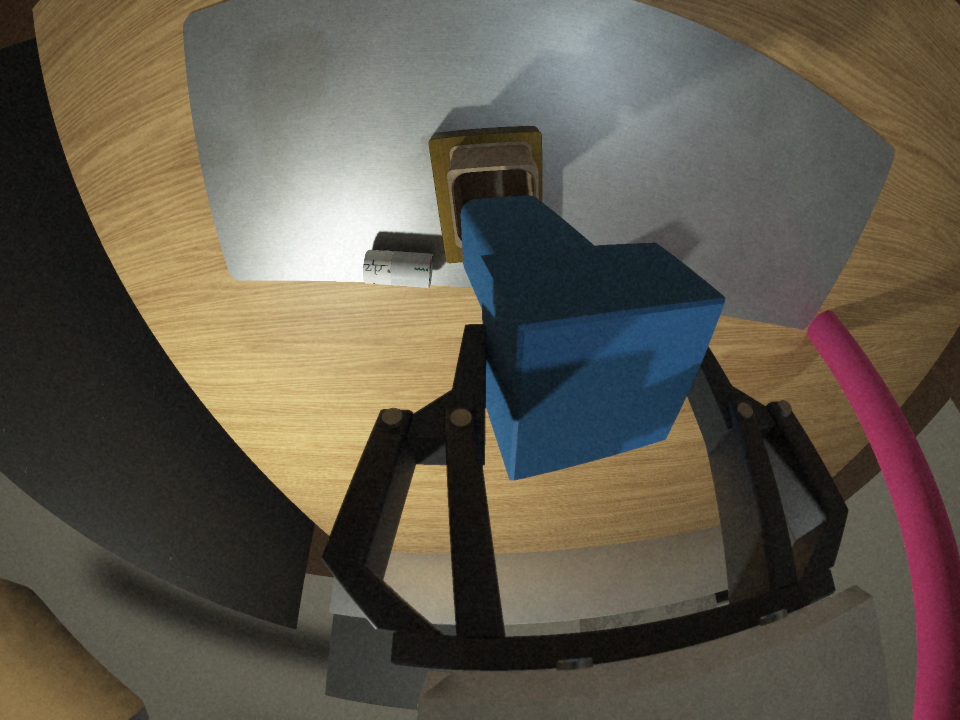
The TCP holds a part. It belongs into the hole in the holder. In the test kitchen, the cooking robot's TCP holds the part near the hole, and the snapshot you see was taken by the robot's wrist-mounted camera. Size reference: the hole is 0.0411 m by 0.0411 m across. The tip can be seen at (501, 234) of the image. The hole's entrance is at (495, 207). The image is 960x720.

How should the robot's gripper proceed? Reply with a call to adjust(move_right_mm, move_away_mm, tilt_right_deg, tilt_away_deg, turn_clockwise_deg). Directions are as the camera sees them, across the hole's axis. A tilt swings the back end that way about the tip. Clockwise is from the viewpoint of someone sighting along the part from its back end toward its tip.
adjust(-1.9, -5.9, -13, 4, -4)
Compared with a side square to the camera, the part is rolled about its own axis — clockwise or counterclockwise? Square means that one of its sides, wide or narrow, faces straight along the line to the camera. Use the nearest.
clockwise
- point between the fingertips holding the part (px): (586, 341)
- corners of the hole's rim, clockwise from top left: (451, 174), (533, 169), (534, 239), (460, 244)
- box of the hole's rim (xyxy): [451, 169, 534, 244]
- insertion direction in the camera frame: [0.00, -0.71, 0.71]
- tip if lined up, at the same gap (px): (496, 224)
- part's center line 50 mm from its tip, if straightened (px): (507, 294)
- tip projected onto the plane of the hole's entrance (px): (499, 217)
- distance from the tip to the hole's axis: 6.2 mm
